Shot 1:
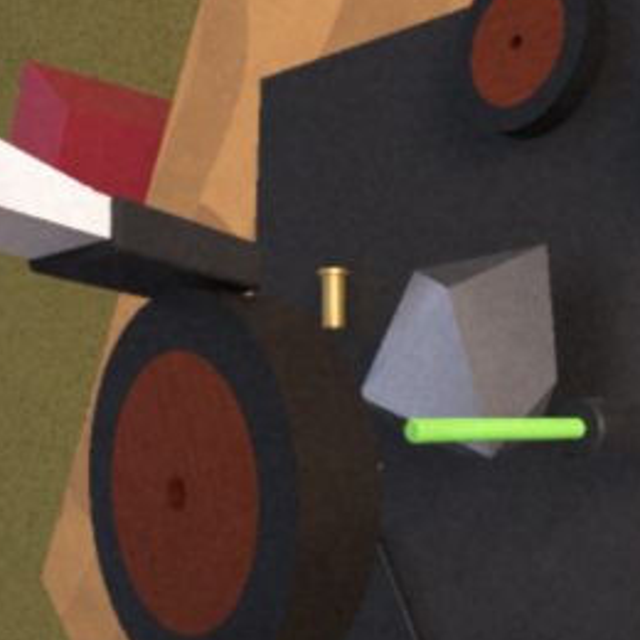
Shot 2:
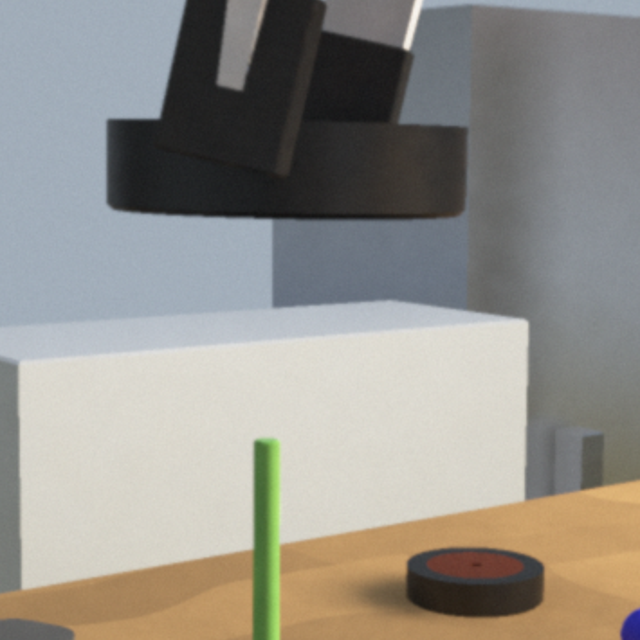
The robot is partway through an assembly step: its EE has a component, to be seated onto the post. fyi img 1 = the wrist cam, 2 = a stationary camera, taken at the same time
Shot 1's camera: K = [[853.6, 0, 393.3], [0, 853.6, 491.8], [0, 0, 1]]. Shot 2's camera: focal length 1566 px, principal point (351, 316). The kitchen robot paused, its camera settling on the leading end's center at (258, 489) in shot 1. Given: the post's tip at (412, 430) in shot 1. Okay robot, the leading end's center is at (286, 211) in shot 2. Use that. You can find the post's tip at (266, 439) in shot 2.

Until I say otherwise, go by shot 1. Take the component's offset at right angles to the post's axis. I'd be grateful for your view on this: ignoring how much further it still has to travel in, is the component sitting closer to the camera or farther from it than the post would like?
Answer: closer
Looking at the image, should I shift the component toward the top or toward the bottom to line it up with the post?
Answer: Shift it toward the top of the image.
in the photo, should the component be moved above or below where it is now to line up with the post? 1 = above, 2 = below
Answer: 1
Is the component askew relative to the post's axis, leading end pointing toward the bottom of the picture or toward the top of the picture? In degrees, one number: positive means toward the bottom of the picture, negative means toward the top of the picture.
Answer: 0
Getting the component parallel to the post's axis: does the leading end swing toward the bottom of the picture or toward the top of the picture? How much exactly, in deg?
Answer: 0 degrees
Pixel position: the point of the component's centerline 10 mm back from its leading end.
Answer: (189, 493)
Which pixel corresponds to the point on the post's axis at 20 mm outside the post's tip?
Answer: (312, 431)
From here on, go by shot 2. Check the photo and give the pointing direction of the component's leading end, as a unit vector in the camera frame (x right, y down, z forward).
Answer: [-0.02, 0.99, 0.11]
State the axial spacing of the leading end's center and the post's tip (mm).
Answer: 32.9
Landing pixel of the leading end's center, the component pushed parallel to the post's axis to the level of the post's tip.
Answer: (285, 451)
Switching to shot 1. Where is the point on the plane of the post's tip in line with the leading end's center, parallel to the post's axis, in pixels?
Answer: (436, 477)
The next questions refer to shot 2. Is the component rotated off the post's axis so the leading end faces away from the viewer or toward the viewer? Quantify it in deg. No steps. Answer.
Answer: 0 degrees
